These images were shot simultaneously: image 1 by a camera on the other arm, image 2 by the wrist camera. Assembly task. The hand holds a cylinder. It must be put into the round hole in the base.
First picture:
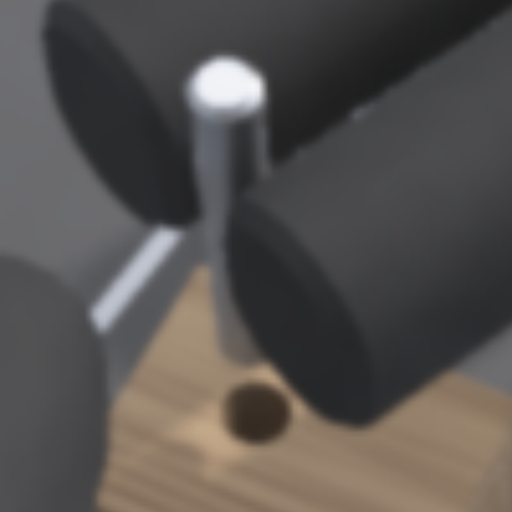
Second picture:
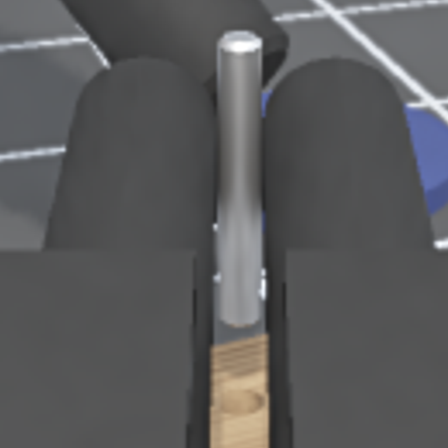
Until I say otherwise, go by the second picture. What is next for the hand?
It's lined up and straight, so push it straight in.
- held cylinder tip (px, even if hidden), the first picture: (249, 344)
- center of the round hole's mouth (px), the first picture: (256, 413)
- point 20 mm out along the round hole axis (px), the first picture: (241, 262)
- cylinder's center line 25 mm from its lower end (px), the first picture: (228, 131)
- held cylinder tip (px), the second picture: (239, 319)
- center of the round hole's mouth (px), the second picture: (239, 401)
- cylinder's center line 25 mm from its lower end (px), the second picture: (239, 85)
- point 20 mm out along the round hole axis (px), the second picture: (240, 226)
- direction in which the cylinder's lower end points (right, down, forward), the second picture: [0.00, 0.90, 0.43]
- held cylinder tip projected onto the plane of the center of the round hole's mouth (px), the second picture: (239, 401)
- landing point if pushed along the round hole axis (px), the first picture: (256, 413)
